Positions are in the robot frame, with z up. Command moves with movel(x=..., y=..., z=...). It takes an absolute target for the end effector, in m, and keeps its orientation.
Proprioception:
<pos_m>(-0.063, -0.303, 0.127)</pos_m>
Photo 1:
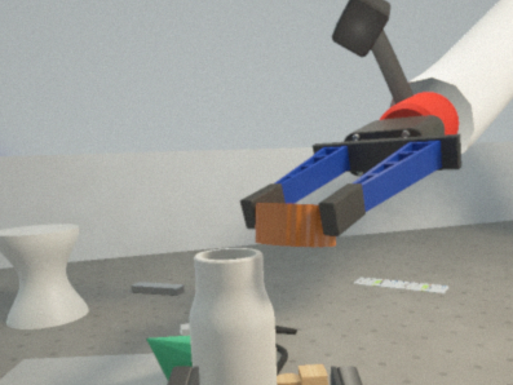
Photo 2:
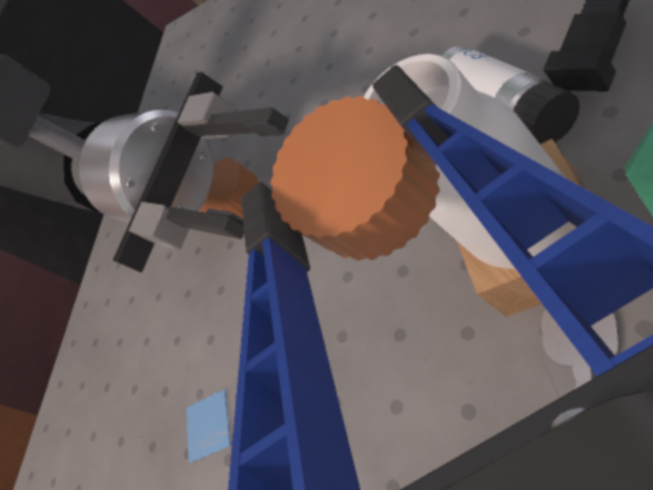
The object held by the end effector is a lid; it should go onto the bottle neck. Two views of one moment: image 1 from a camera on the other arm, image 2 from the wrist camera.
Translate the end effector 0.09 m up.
movel(x=-0.063, y=-0.303, z=0.217)
